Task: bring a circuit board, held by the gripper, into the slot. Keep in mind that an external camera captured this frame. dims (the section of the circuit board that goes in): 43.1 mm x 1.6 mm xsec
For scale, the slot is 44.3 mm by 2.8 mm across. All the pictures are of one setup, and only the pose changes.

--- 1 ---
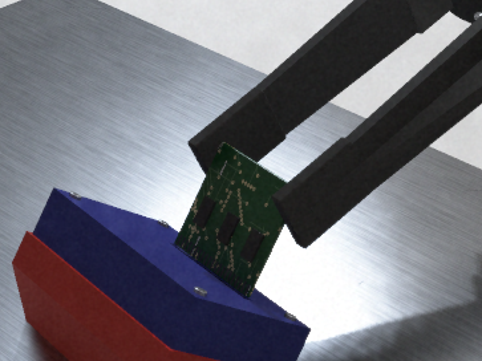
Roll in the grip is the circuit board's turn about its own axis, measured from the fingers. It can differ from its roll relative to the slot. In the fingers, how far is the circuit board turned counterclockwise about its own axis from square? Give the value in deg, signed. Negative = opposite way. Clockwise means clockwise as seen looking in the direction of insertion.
0
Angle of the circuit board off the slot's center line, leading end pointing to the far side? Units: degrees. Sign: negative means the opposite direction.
0
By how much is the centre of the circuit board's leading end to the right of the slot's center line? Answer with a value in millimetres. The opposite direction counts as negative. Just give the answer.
0.0
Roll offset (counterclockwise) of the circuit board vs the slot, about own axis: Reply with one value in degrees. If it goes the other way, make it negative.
0
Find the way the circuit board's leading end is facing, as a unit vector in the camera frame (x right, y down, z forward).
[-0.44, 0.89, 0.13]
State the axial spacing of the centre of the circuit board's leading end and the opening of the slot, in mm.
0.4 mm

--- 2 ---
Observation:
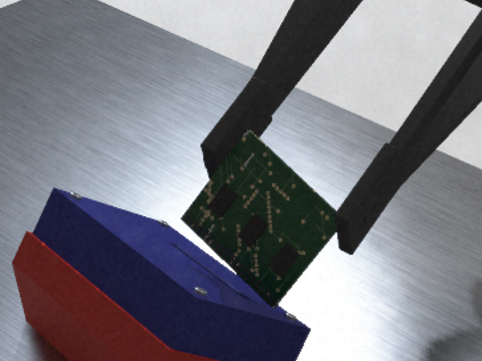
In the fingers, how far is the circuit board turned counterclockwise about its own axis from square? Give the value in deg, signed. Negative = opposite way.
-1
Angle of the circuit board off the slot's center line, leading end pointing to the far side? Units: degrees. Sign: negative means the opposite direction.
12
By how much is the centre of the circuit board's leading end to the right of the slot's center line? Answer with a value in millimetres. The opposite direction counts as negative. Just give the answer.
3.9
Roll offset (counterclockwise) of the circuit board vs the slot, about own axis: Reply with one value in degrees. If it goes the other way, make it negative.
27
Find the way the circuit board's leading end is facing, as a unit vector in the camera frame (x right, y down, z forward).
[-0.61, 0.74, 0.30]
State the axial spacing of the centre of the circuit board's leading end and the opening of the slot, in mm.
5.7 mm

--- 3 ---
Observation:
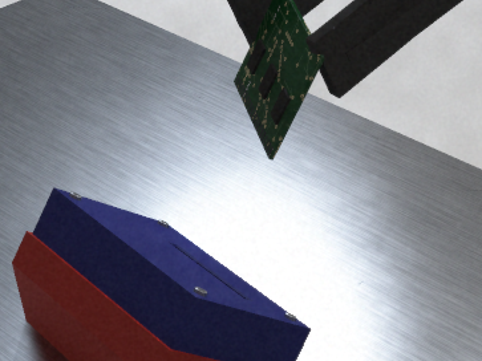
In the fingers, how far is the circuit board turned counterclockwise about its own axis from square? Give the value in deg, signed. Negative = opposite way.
-14
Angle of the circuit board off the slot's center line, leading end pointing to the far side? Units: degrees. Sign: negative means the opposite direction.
22
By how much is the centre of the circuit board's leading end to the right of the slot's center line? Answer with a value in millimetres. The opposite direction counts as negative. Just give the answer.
-8.5
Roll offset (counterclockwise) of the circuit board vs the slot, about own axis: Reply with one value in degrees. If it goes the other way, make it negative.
-12
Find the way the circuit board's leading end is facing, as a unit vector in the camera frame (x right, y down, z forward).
[-0.44, 0.76, 0.48]
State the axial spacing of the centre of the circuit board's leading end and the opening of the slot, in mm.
50.9 mm
